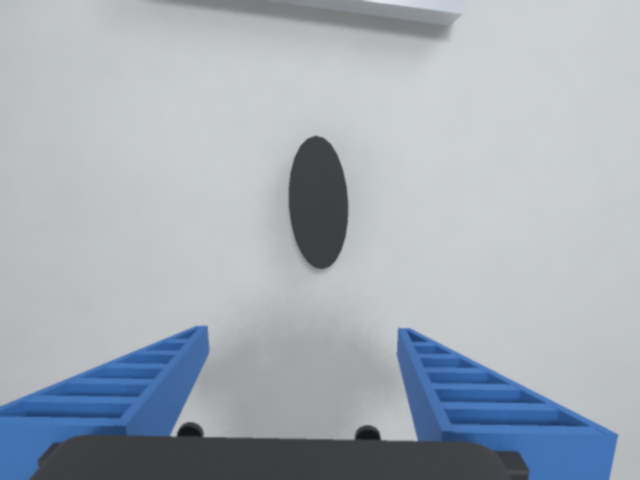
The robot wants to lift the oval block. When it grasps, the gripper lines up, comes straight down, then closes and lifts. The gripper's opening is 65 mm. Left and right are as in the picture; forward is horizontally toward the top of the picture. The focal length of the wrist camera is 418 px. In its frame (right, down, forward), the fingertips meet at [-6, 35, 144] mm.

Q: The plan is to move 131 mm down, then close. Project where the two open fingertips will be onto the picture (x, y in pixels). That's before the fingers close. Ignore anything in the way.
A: [267, 243] and [367, 244]

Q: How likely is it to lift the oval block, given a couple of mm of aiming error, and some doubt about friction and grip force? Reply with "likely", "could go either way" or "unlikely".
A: likely
